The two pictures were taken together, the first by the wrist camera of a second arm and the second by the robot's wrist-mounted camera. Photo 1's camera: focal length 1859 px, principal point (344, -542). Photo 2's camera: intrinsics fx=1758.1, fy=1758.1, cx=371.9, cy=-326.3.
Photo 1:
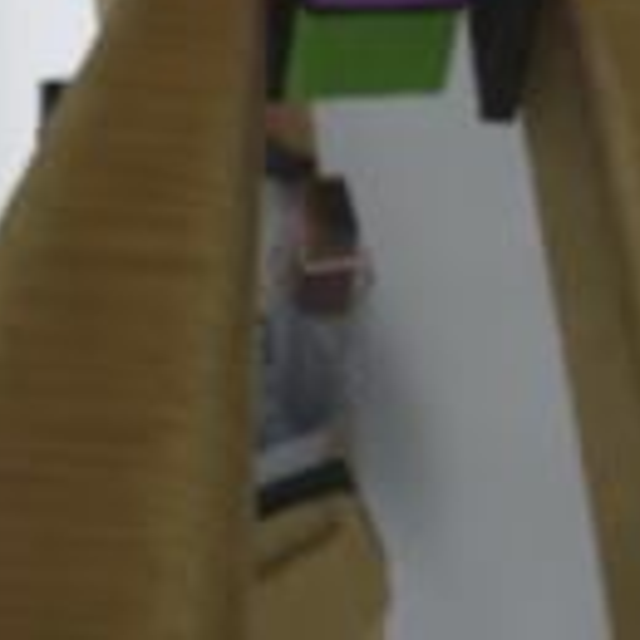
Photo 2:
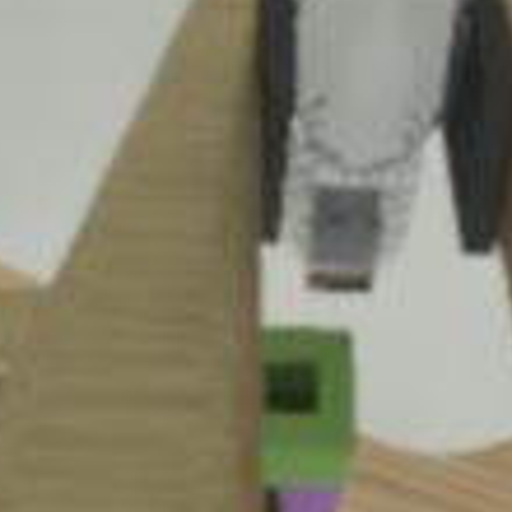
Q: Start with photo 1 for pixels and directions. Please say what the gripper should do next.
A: Swing the gripped component's rear end 3° left, pivoting on its tip. Shift the gripped component 0.6 mm left and 3.4 mm to the near side. Then slide it straight in.
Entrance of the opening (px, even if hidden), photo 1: (350, 38)
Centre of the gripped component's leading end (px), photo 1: (328, 200)
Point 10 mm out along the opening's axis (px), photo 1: (331, 138)
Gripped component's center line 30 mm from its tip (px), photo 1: (299, 458)
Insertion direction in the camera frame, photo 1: [0.14, -0.91, -0.39]
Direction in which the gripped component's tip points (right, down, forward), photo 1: [0.09, -0.92, -0.39]
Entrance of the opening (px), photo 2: (283, 386)
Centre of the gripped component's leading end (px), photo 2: (338, 271)
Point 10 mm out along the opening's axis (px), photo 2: (293, 339)
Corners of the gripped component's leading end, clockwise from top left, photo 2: (305, 248), (370, 250), (370, 294), (305, 292)
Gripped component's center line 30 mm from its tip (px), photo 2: (373, 63)
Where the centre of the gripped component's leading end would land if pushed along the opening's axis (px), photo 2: (316, 368)
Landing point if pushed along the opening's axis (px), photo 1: (363, 11)
